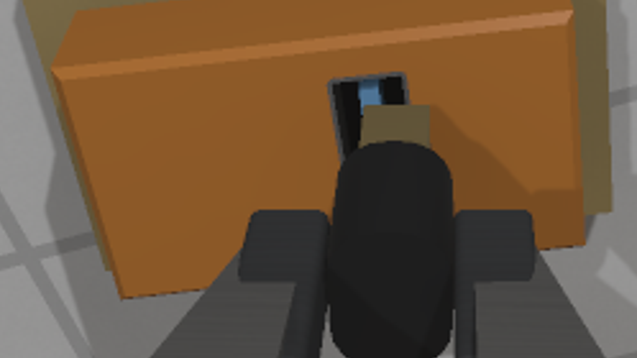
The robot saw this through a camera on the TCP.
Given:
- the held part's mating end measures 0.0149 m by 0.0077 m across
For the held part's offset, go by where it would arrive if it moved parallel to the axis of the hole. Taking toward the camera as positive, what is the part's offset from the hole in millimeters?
-2.3 mm

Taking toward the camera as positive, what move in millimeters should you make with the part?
2.3 mm

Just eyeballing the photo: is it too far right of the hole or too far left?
It's too far right.

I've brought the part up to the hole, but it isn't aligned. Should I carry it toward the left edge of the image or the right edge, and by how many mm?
The left edge, 2.7 mm

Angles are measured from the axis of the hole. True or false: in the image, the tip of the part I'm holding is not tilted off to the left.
True

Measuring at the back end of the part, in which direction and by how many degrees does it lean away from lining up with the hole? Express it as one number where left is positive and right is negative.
+3°

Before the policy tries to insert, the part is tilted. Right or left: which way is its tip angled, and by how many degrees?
Right, 3 degrees

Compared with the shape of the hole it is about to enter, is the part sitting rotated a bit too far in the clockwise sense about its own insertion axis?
Yes
